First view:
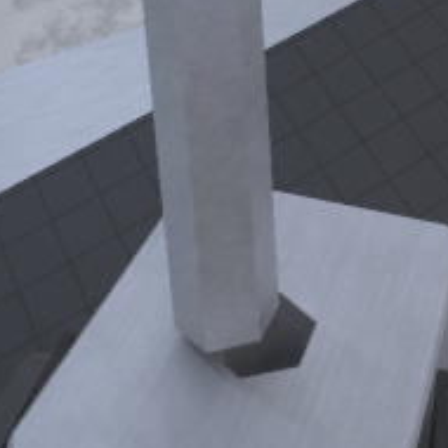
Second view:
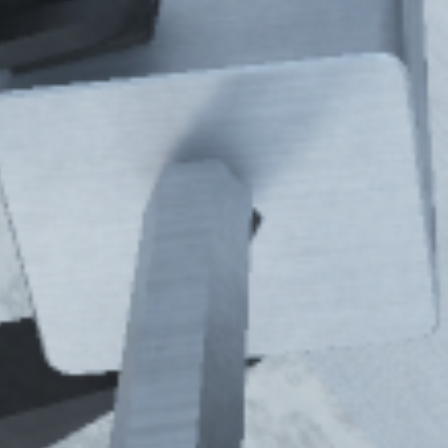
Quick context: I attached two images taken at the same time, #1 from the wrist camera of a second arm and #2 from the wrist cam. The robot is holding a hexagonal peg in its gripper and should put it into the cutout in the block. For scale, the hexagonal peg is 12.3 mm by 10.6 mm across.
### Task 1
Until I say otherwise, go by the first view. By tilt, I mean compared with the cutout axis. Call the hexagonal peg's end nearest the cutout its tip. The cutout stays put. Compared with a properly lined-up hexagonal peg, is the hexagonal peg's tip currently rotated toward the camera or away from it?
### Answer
The tip is rotated 5° toward the camera.

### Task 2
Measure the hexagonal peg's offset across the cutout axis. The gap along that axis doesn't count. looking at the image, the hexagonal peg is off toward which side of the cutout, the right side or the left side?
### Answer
the left side

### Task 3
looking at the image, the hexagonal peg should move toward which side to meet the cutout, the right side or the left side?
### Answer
the right side

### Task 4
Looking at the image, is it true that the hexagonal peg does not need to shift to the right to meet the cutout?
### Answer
No

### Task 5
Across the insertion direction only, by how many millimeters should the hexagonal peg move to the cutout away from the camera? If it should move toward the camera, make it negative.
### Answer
-1.6 mm

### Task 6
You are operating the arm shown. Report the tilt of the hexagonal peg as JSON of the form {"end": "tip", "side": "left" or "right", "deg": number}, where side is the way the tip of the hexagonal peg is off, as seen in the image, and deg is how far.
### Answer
{"end": "tip", "side": "right", "deg": 3}

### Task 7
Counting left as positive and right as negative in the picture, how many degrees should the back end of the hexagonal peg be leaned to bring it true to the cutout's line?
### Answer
-3°
